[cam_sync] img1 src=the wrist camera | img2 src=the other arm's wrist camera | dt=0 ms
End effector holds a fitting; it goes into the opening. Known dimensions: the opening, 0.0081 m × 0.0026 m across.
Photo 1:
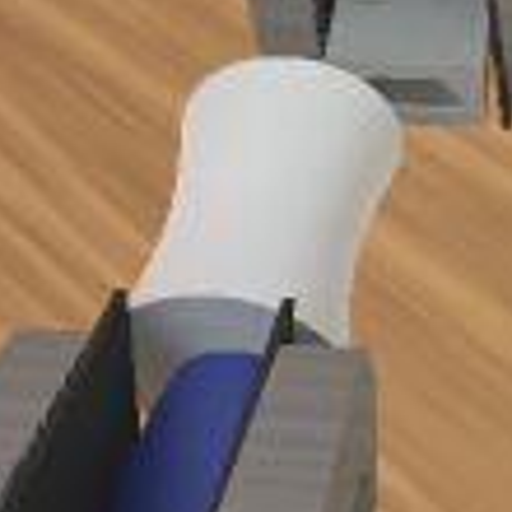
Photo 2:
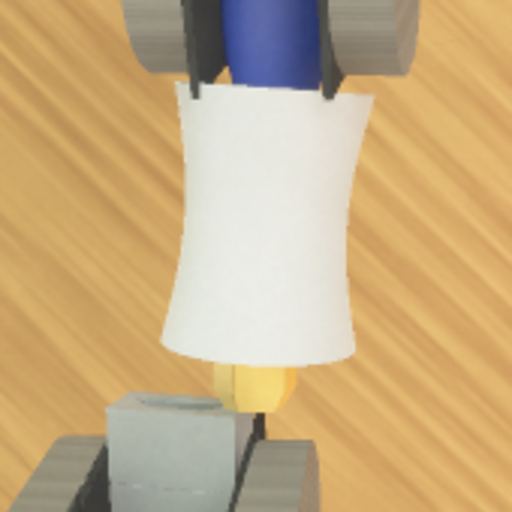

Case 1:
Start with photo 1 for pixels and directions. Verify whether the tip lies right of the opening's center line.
No

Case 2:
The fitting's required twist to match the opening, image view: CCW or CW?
CW

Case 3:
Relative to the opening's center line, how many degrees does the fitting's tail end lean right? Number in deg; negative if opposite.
-3

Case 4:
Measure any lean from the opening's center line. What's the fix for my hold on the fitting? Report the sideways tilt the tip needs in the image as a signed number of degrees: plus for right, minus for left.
-3°
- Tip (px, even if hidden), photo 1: x=307, y=81
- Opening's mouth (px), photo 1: x=405, y=94
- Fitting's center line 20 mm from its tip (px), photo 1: x=246, y=292
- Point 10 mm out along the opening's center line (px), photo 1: x=391, y=194
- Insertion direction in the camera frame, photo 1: [0.03, -0.68, 0.73]
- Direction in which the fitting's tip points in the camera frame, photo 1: [0.09, -0.68, 0.73]
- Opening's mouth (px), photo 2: x=180, y=403
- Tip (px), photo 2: x=255, y=409
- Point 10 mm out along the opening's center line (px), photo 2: x=178, y=289
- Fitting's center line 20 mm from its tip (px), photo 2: x=269, y=170
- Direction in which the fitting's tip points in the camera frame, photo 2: [-0.08, 0.98, 0.16]
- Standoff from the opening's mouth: 0.3 mm
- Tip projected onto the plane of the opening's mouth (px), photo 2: x=255, y=413
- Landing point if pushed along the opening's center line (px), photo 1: x=308, y=79

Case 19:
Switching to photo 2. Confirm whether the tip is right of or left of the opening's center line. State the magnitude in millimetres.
6.4 mm right

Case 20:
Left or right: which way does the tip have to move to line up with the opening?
Left
